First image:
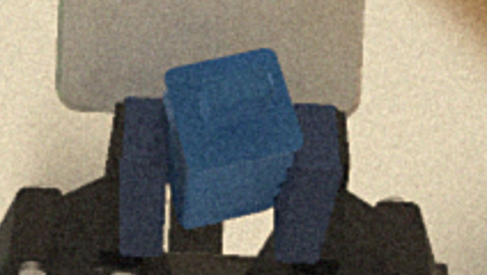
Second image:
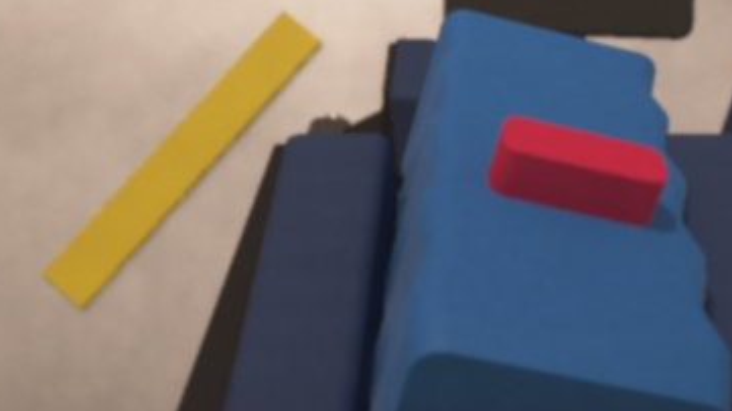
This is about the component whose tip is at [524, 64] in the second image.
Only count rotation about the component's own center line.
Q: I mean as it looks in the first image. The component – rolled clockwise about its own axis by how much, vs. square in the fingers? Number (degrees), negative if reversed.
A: -15.9
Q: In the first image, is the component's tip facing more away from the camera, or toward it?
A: toward
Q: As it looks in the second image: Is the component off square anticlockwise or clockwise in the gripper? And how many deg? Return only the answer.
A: clockwise, 15.9°
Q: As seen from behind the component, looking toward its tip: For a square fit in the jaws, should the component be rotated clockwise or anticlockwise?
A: anticlockwise
